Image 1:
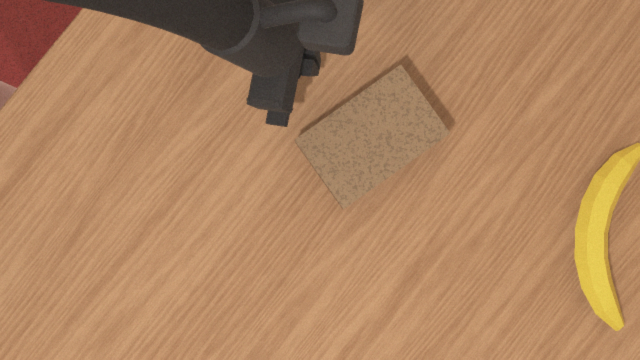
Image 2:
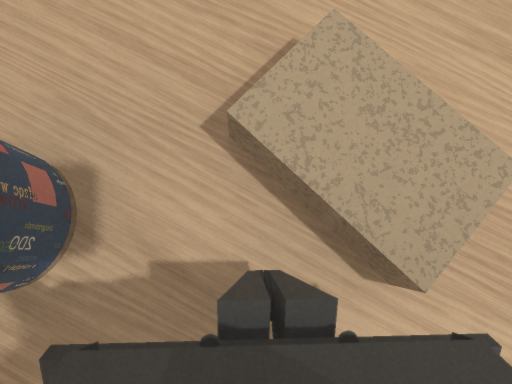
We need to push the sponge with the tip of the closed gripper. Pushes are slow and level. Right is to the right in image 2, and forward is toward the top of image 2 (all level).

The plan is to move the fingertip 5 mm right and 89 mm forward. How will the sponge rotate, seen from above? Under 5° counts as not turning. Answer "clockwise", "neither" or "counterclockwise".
clockwise

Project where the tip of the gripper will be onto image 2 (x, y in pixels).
[273, 78]
